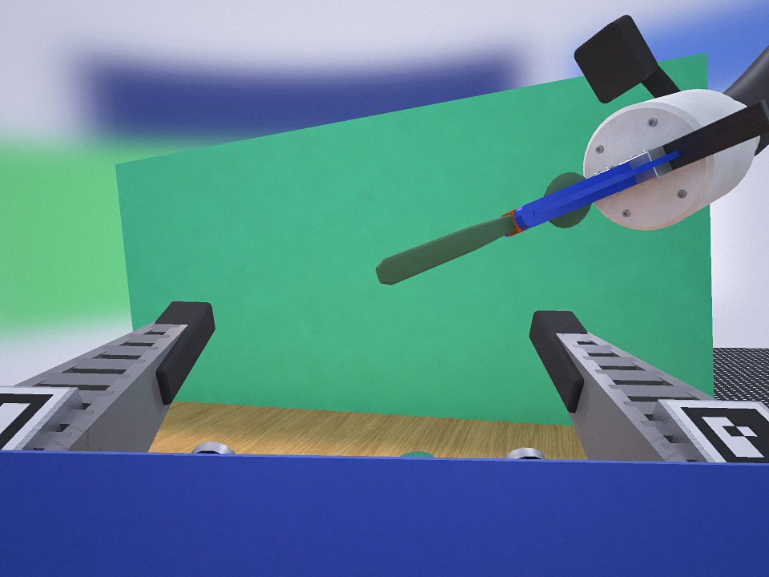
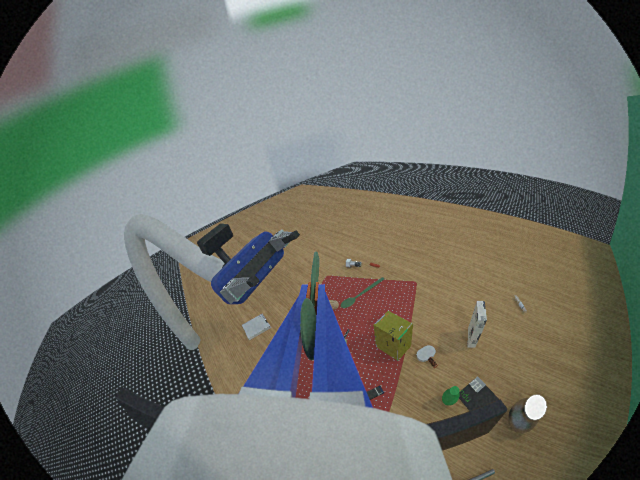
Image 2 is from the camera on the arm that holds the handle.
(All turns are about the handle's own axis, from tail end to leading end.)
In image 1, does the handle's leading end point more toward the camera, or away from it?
Toward

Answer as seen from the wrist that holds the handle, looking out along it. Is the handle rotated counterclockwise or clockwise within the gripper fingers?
Counterclockwise

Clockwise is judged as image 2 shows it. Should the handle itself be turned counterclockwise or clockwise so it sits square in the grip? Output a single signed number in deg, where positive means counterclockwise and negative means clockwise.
-13

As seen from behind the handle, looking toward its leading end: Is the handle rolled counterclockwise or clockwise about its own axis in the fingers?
Counterclockwise

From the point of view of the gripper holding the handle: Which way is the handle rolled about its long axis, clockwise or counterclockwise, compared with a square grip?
Counterclockwise
